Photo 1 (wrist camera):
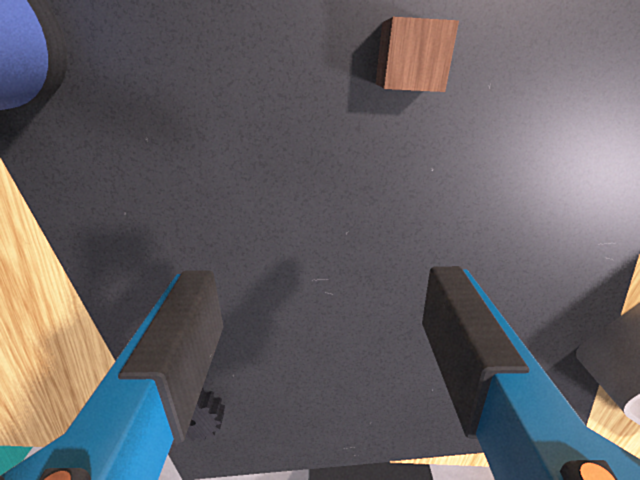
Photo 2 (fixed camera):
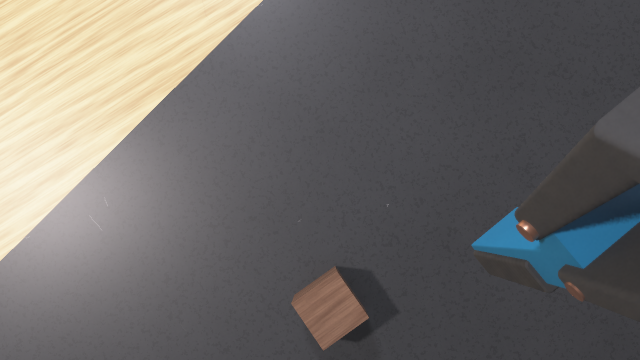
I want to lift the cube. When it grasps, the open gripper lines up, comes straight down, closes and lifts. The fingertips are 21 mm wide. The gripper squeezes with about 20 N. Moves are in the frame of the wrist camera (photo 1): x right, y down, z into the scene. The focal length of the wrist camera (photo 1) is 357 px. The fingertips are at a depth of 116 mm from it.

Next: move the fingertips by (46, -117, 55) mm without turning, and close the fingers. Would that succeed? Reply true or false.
true

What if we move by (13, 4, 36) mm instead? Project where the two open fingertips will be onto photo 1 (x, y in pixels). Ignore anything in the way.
(272, 294) and (430, 291)

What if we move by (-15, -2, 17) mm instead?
(191, 288) and (372, 285)

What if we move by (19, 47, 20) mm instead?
(284, 413) and (460, 411)

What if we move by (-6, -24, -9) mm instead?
(189, 226) and (413, 223)

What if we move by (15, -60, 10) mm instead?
(270, 126) and (459, 123)

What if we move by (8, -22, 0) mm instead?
(243, 234) and (449, 230)

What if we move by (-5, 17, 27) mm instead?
(224, 331) and (392, 328)

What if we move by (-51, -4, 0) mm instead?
(61, 288) and (267, 285)
